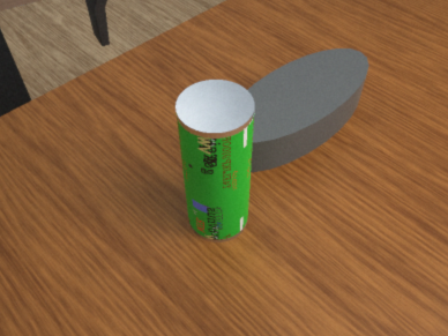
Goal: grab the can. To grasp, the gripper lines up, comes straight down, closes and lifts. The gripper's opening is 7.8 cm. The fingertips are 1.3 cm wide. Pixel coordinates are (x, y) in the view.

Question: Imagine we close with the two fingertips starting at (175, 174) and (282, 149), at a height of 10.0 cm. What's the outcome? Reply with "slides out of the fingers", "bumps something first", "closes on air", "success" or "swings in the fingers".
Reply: slides out of the fingers
